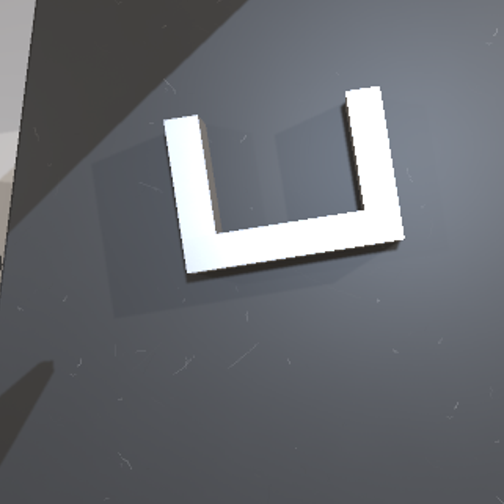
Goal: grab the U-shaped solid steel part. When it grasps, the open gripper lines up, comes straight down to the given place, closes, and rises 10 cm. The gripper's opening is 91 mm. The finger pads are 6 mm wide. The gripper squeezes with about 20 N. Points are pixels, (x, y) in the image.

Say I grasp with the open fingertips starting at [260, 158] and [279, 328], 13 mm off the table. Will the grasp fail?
No
